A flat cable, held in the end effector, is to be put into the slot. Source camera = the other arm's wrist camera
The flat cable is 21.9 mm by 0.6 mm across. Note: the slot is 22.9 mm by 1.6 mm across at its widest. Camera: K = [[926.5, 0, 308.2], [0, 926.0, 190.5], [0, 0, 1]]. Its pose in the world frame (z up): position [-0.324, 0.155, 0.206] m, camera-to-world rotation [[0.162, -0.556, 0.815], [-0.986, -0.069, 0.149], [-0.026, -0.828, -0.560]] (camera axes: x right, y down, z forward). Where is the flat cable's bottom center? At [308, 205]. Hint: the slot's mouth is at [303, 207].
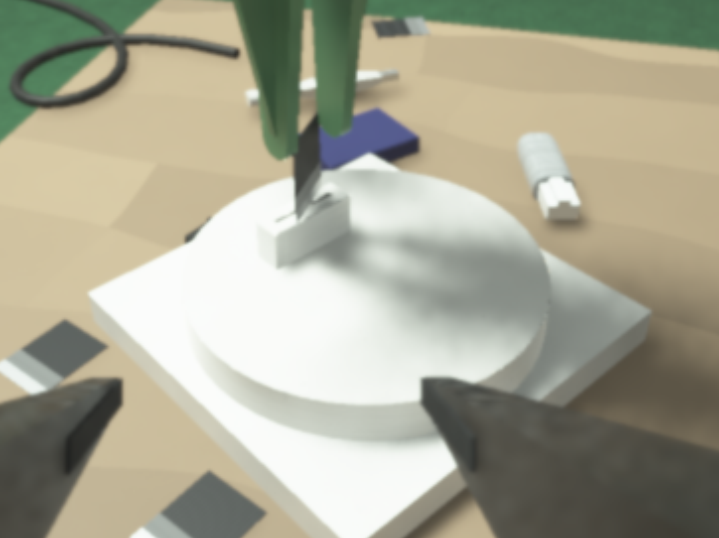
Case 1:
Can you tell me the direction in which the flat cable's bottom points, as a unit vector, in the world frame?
[0.00, 0.00, -1.00]
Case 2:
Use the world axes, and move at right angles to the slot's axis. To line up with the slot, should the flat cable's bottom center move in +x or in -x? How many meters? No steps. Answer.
+x, 0.0009 m
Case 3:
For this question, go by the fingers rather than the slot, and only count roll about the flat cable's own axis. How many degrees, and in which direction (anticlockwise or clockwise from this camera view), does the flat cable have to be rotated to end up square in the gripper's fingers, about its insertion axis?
31°, clockwise
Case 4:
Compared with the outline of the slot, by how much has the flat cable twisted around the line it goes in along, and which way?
Anticlockwise, 29°.
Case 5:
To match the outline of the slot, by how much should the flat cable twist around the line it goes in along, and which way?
Clockwise, 29°.
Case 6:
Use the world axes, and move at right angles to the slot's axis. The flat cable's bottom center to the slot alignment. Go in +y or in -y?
+y
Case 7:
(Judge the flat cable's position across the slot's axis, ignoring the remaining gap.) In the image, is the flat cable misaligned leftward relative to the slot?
No
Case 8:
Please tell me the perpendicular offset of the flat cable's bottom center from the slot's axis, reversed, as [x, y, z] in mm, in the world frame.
[0.9, 1.7, 0.0]
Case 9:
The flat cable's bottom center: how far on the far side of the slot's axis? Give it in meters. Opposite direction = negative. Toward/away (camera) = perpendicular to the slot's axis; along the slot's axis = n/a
-0.0012
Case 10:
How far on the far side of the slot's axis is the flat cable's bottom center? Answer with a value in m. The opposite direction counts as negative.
-0.0012
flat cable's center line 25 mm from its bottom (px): [306, 135]
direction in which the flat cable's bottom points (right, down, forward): [0.03, 0.83, 0.56]
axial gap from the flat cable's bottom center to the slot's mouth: 0.0015 m
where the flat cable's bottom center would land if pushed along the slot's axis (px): [308, 209]
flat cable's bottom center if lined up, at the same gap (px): [303, 203]
